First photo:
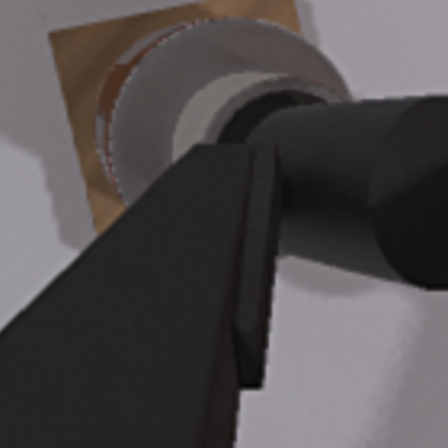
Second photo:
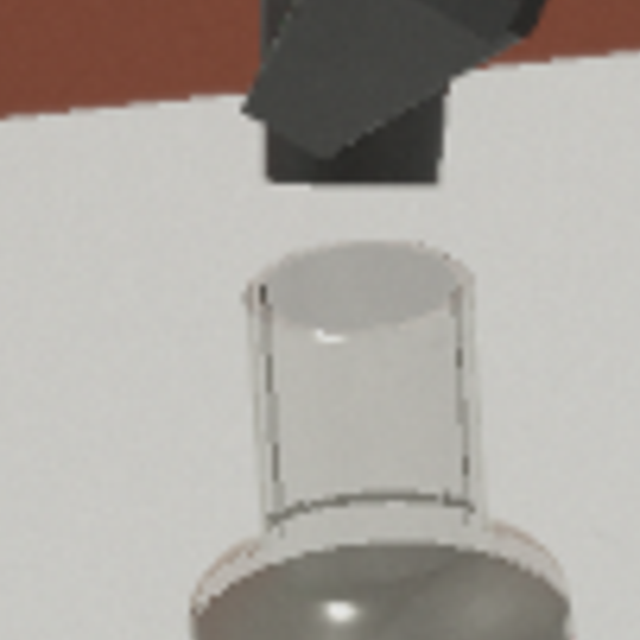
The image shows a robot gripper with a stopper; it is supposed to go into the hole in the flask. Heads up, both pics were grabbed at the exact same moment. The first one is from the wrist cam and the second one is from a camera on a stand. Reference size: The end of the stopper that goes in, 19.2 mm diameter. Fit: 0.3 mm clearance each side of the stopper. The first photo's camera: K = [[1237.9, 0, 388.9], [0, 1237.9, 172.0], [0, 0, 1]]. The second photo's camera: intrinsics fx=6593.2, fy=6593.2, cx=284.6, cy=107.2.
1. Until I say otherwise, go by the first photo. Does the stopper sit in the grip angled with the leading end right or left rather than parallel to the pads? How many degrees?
Left, 39.7°
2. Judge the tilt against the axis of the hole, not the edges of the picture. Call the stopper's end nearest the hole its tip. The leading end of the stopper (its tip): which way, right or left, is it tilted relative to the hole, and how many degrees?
Left, 22.8°
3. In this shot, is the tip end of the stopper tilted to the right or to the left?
It's tilted to the left.
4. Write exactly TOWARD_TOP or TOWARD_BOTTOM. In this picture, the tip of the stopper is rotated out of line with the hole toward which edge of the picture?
TOWARD_BOTTOM
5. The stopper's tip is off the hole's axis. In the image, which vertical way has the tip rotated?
Down
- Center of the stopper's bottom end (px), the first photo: (297, 180)
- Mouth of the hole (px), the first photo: (288, 167)
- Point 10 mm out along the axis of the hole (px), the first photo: (305, 175)
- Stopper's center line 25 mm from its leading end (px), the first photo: (437, 192)
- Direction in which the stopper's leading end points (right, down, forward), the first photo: [-0.64, -0.04, 0.77]
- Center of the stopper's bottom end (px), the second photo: (351, 183)
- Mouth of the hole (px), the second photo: (358, 286)
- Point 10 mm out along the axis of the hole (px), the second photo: (353, 196)
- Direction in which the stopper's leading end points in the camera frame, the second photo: [-0.04, 1.00, 0.03]
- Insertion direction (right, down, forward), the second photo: [0.06, 0.91, 0.40]
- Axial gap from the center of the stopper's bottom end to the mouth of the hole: 12.1 mm
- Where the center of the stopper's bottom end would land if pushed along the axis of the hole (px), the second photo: (358, 293)
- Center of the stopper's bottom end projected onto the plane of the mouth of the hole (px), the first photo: (277, 170)
